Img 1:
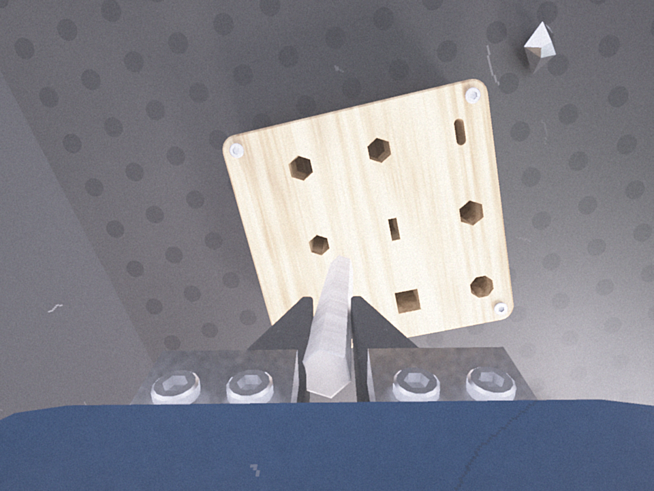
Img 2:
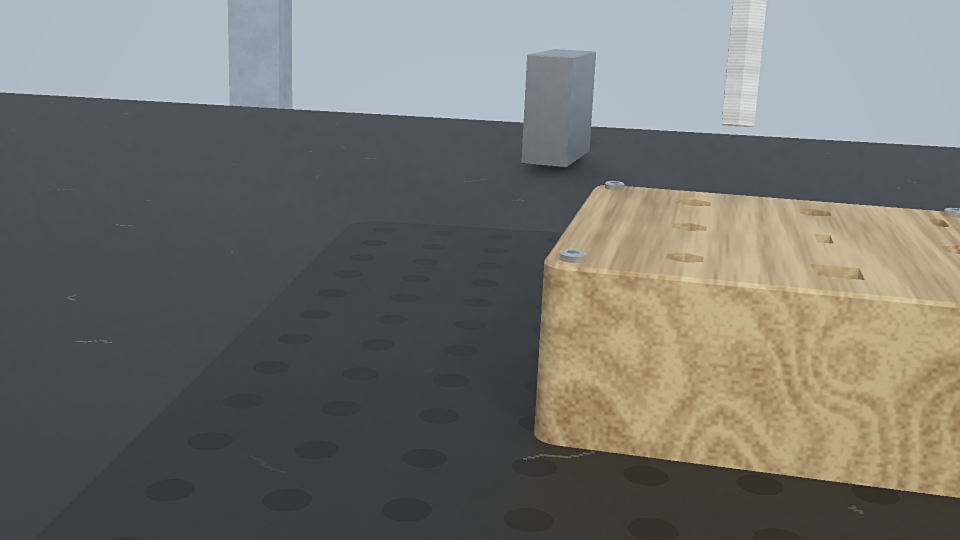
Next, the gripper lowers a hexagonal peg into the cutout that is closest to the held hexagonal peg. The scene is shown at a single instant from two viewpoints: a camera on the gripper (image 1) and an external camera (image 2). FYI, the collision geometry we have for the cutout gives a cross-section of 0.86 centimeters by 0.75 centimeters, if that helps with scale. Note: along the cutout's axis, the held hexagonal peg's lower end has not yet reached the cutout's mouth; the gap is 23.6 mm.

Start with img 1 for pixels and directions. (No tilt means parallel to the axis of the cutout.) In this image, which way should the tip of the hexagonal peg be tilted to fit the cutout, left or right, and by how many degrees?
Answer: Left, 2 degrees
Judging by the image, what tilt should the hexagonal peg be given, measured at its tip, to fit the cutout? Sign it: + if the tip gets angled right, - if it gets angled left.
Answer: -2°
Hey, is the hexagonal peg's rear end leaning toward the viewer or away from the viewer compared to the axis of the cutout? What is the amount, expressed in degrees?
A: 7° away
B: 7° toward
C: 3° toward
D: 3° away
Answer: B
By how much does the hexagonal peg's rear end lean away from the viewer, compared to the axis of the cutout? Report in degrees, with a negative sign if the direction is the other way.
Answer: -7
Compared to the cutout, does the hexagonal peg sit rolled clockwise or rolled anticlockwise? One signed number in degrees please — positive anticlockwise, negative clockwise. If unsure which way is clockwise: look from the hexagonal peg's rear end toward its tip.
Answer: 1
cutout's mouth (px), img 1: (319, 245)
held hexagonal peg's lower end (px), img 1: (341, 266)
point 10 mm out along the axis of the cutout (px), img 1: (317, 252)
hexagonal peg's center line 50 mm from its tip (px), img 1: (334, 310)
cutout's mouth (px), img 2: (689, 226)
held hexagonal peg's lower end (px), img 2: (737, 126)
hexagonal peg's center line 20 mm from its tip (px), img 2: (746, 31)
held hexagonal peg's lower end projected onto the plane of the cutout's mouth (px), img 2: (726, 232)
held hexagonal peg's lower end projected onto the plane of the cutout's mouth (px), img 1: (341, 247)
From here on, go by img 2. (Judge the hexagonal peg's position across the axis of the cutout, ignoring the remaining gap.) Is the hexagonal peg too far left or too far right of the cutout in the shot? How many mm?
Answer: Right, 8 mm
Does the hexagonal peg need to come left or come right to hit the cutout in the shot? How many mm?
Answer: Left, 8 mm
